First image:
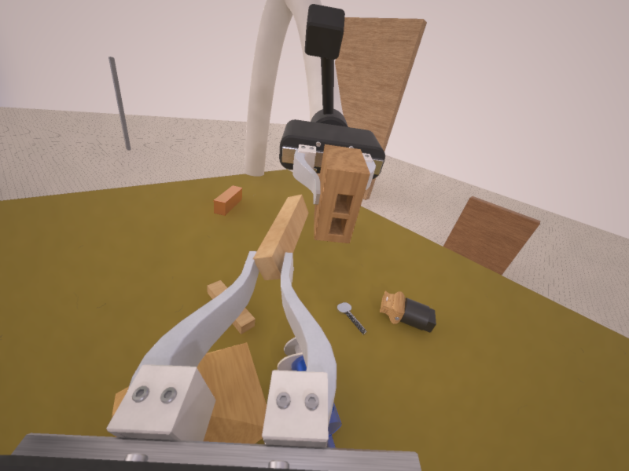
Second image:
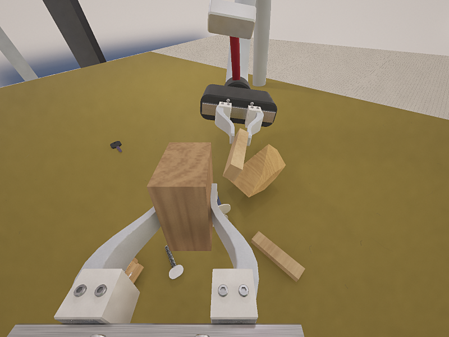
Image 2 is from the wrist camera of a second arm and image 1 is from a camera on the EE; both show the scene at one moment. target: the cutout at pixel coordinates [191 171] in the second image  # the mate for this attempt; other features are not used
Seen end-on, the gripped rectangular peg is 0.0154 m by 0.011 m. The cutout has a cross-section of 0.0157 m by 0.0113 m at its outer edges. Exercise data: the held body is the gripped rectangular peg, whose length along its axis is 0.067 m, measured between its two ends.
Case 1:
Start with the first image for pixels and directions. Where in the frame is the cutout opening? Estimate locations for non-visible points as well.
(343, 204)
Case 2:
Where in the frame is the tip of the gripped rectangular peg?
(298, 205)
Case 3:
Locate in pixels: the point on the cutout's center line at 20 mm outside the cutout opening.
(346, 220)
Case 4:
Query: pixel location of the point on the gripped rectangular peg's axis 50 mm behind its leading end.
(277, 248)
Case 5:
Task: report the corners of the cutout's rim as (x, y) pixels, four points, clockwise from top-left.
(337, 194), (353, 196), (348, 214), (333, 212)
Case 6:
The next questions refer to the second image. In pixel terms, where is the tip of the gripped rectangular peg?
(232, 173)
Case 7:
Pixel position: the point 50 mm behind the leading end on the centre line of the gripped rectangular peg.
(239, 143)
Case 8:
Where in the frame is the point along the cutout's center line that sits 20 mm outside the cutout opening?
(195, 157)
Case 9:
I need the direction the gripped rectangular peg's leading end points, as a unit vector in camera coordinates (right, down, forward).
[-0.18, 0.60, -0.78]
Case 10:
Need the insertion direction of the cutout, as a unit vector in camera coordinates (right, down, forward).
[0.00, 0.60, -0.80]
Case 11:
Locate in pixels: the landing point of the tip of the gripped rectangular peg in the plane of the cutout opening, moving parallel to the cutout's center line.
(232, 174)
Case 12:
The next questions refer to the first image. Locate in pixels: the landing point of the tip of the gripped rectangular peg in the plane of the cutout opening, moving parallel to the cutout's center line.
(298, 203)
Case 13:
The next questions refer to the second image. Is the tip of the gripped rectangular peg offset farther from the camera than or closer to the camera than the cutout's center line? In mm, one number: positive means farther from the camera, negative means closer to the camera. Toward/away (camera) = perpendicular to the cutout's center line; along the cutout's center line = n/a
0.0
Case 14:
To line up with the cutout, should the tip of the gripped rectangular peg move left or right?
Left
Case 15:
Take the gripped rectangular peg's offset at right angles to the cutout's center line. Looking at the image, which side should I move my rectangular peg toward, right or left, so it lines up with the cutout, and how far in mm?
Left, 33.0 mm
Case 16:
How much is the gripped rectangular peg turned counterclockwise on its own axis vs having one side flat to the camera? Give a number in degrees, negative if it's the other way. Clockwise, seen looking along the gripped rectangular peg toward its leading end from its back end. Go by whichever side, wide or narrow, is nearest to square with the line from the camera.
16
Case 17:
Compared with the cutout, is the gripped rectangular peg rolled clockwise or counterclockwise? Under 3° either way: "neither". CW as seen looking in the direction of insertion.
Counterclockwise
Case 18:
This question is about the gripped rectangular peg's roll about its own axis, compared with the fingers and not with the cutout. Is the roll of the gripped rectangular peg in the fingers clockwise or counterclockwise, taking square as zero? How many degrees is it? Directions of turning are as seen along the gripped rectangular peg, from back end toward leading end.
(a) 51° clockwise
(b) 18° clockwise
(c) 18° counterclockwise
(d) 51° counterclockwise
c
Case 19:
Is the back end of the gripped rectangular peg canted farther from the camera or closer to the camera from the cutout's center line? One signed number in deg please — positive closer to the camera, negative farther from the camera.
2
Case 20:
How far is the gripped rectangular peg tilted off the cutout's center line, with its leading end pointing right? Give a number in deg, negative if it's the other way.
-10
